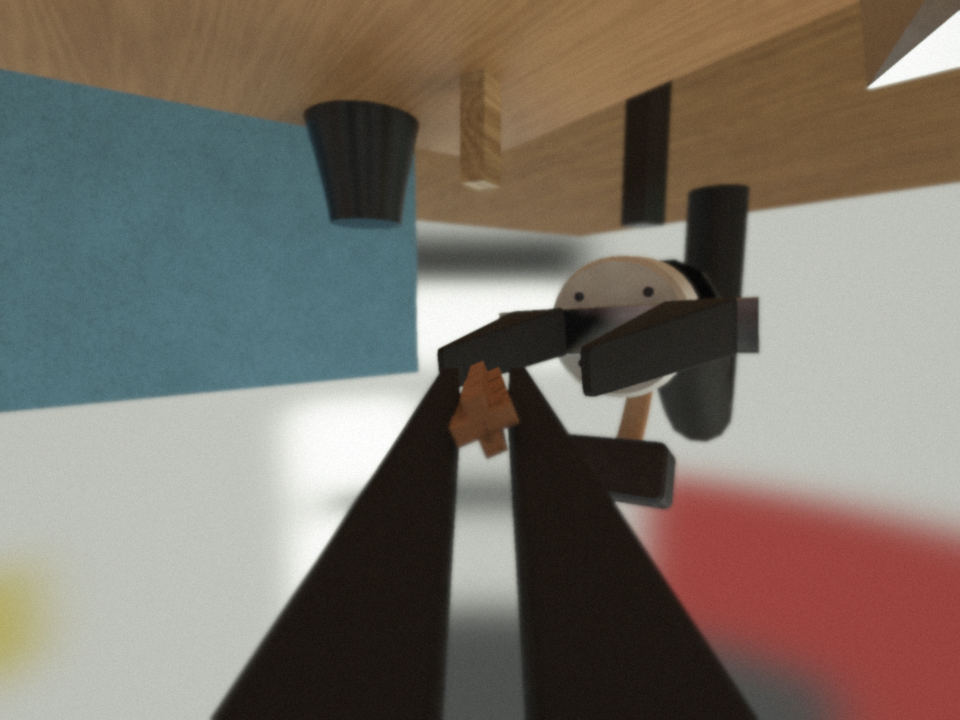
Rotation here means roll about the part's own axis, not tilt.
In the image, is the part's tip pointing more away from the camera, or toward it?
Away
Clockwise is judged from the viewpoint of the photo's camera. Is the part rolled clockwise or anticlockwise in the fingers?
Anticlockwise
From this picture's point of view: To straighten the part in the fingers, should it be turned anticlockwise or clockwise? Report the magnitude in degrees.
Clockwise, 23°
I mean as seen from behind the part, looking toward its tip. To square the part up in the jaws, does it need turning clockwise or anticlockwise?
Clockwise
